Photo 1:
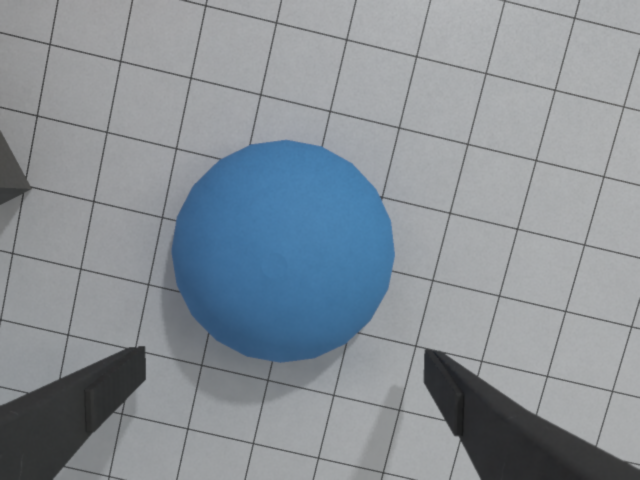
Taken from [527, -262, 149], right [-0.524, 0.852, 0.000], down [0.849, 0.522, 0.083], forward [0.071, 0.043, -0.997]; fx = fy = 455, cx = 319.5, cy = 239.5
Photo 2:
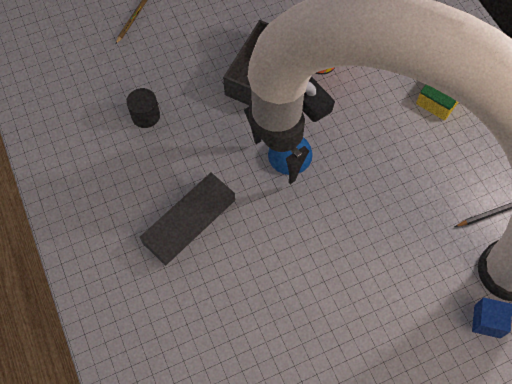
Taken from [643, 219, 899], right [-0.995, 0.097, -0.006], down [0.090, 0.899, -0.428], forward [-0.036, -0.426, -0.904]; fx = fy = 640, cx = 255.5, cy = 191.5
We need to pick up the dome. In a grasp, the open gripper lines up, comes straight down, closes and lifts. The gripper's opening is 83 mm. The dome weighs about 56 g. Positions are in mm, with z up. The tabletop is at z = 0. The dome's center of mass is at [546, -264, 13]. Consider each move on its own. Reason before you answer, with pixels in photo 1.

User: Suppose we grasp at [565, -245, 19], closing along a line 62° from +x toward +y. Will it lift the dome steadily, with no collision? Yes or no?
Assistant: Open fingertips: [229, 224] and [374, 462]
Their height above the table: 19 mm
Way in: a finger hits the dome at [234, 215].
Answer: No

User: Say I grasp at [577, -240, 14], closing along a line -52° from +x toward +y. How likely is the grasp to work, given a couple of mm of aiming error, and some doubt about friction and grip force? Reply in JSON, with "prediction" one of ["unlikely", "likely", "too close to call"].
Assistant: Open fingertips: [161, 393] and [430, 366]
Their height above the table: 14 mm
Way in: clear.
Between the pads: nothing. They close 1 mm to the side of it.
Answer: {"prediction": "unlikely"}
